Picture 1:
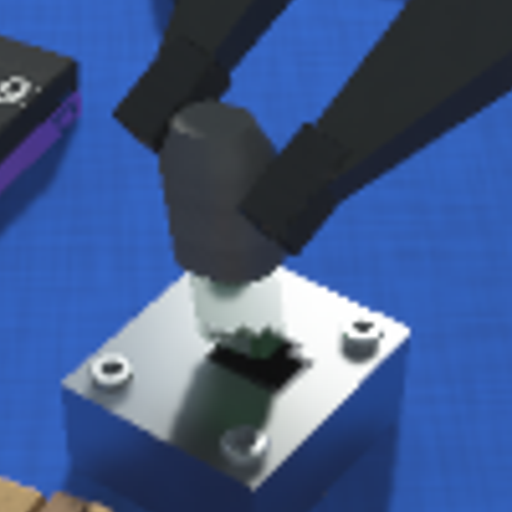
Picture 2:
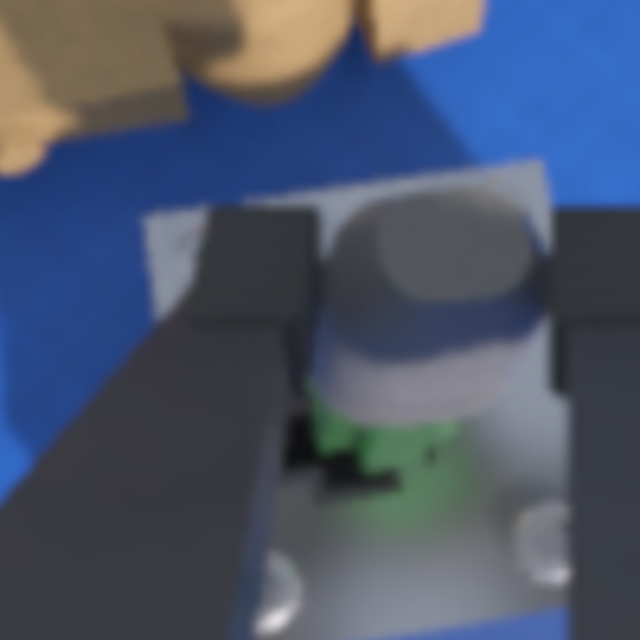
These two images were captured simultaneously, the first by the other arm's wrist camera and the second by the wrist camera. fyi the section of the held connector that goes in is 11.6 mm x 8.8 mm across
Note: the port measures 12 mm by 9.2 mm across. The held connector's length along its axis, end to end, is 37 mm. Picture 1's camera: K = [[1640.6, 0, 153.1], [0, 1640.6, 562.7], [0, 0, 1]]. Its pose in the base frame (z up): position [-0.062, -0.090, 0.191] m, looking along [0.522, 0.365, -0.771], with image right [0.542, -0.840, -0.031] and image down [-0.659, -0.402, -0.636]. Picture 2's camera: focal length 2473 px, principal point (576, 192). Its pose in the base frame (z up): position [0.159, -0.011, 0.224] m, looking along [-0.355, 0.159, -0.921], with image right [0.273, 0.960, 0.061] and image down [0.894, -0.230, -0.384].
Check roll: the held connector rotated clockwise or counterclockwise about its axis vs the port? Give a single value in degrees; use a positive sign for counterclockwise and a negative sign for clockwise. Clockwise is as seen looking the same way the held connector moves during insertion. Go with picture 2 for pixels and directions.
0
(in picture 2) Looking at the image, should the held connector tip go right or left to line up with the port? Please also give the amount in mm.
3.1 mm left
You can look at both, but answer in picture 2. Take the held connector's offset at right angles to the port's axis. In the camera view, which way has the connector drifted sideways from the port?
To the right
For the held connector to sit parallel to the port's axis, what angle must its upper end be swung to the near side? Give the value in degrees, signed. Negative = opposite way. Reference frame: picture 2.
1
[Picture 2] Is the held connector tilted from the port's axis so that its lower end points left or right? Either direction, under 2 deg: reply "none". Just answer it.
left
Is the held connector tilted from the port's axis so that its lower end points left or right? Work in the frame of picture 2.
left
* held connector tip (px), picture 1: (242, 338)
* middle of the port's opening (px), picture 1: (259, 360)
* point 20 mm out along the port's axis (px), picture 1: (262, 256)
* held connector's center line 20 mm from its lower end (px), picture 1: (227, 226)
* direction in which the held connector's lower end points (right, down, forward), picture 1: [0.15, 0.70, 0.70]
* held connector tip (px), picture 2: (381, 407)
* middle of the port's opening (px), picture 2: (346, 423)
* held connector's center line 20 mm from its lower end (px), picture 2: (418, 325)
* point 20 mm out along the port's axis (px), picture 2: (340, 348)
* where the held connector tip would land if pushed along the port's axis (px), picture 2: (381, 416)
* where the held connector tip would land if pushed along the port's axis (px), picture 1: (242, 352)
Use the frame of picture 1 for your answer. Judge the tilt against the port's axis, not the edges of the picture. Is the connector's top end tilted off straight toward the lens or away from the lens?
Away from the lens, 5 degrees.
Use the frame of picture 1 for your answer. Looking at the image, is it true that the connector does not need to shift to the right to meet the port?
No
